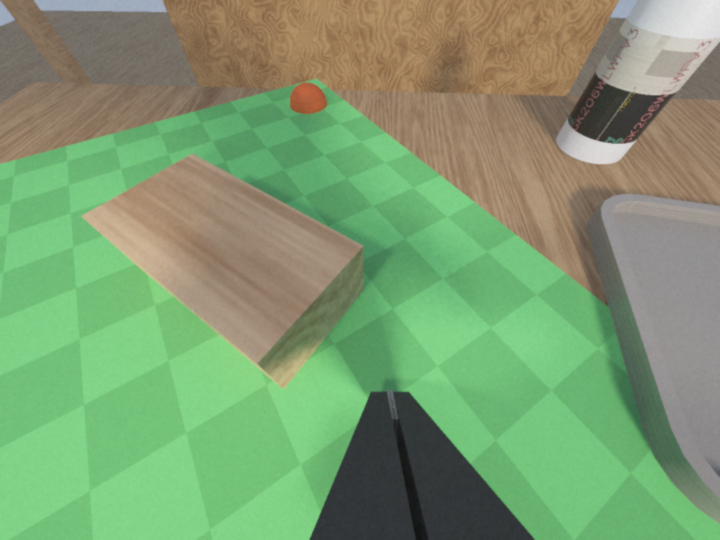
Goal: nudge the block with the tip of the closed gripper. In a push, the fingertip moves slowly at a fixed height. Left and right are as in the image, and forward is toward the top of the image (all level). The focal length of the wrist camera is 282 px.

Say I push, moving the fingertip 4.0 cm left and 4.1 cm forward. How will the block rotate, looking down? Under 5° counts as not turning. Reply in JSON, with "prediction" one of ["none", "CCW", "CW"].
{"prediction": "none"}
